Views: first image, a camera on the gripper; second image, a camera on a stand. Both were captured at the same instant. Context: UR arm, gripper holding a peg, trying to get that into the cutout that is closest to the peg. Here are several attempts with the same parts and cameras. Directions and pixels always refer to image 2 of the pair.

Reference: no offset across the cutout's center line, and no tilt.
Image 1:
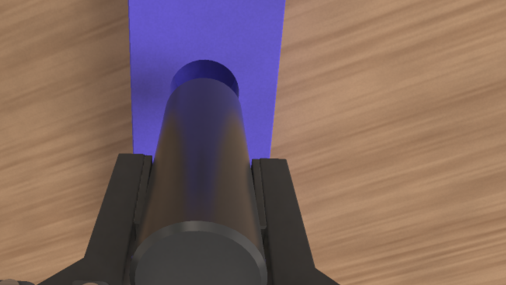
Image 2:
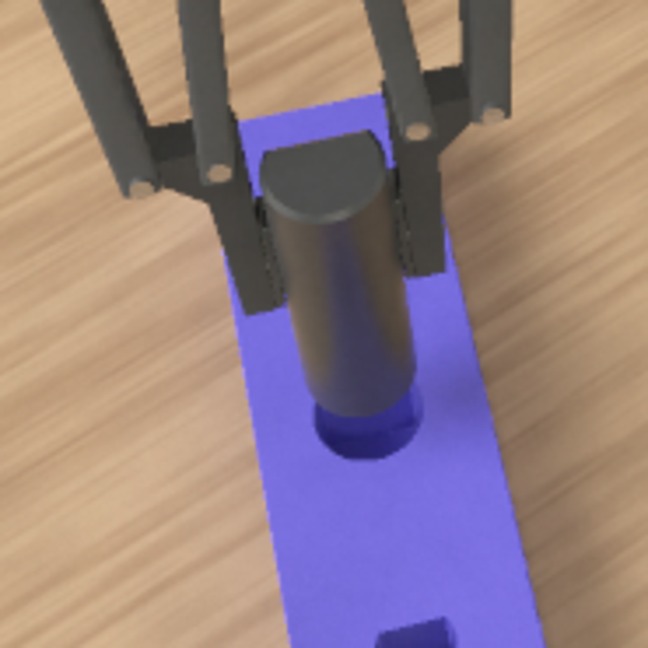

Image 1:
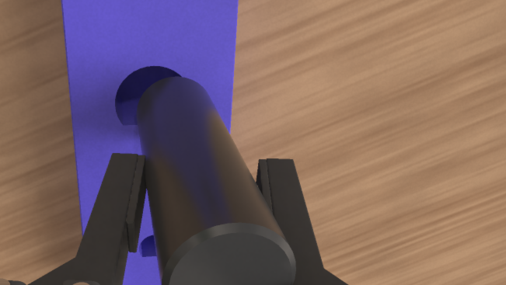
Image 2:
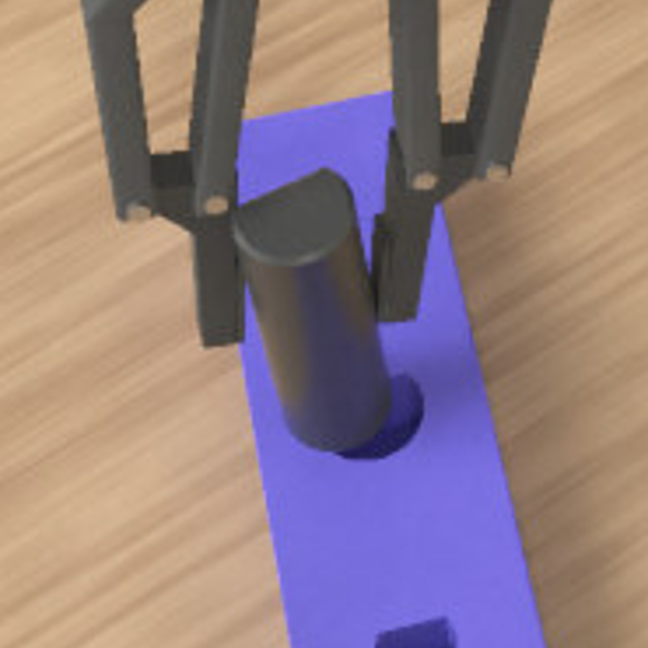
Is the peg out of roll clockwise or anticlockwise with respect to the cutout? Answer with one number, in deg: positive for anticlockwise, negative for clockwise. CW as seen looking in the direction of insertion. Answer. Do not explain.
15
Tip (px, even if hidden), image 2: (337, 404)

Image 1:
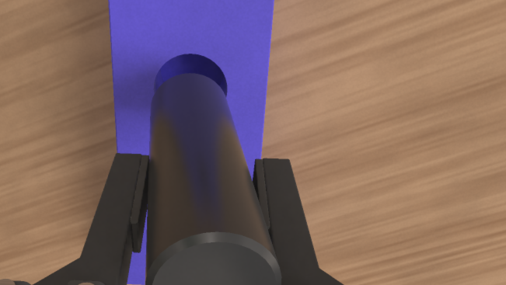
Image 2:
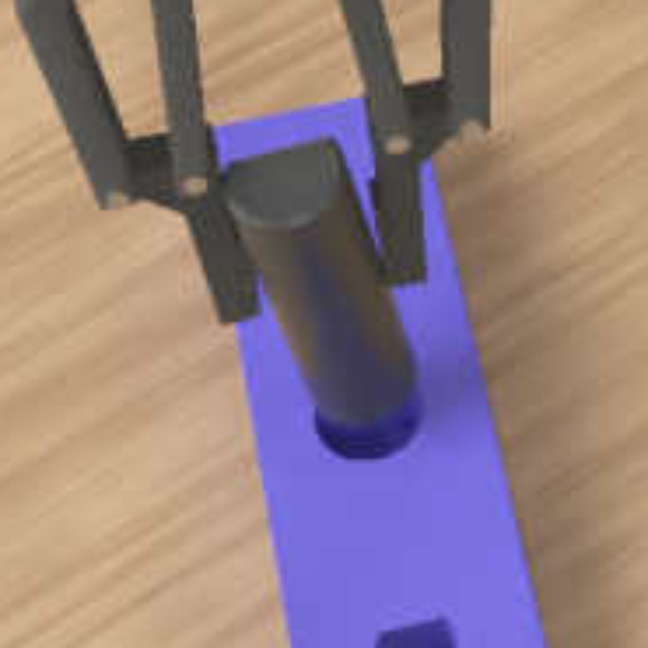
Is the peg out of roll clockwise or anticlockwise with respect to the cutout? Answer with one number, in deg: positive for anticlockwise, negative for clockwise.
0
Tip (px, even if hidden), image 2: (362, 378)
